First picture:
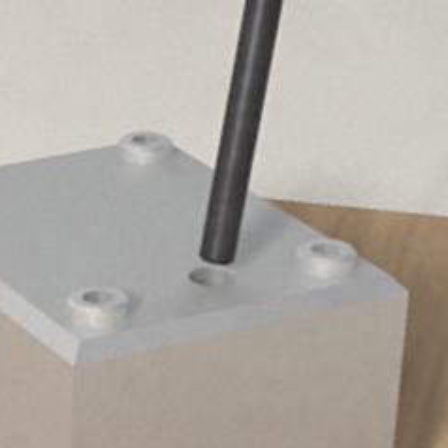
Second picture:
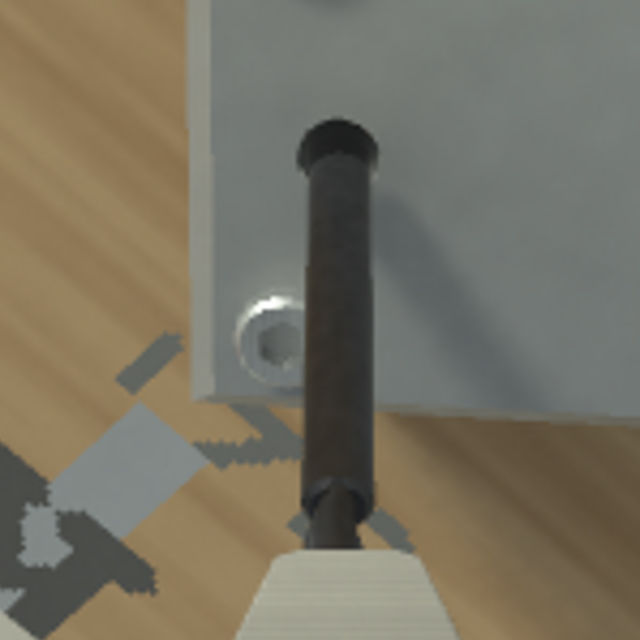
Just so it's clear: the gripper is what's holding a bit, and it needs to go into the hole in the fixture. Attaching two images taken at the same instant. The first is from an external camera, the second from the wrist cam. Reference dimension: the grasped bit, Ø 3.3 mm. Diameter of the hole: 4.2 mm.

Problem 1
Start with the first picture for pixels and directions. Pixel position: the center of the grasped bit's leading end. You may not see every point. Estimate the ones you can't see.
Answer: [216, 261]
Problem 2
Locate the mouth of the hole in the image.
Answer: [212, 276]
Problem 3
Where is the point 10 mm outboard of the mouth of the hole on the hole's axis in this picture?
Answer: [218, 169]
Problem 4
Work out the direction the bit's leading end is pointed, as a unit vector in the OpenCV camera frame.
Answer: [-0.15, 0.91, 0.39]
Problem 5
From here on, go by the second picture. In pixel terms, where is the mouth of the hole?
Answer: [338, 158]
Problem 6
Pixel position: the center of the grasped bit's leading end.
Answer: [339, 175]
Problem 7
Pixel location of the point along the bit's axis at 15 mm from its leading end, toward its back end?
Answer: [338, 365]
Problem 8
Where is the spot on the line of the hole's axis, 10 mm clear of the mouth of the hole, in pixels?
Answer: [320, 241]
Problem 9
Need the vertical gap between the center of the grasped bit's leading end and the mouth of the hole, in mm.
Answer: 1.3
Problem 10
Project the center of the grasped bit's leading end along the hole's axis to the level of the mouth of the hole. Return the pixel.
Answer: [342, 164]
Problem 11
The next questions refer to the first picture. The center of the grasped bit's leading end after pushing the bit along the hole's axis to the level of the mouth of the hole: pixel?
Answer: [215, 275]
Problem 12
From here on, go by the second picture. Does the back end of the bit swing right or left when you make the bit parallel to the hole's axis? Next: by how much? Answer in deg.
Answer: 7° left
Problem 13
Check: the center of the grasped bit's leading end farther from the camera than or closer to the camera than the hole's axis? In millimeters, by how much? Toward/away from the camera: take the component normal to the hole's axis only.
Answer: 0.3 mm farther
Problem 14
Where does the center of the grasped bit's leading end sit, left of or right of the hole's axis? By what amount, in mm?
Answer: 0.2 mm right
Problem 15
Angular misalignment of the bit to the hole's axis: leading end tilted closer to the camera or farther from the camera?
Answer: closer
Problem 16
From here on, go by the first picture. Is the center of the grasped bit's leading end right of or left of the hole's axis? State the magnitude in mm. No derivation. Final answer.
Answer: 0.2 mm right
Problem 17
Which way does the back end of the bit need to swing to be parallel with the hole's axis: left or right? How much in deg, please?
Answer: 7° left
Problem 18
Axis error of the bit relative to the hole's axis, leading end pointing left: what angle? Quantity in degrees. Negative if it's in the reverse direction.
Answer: 7
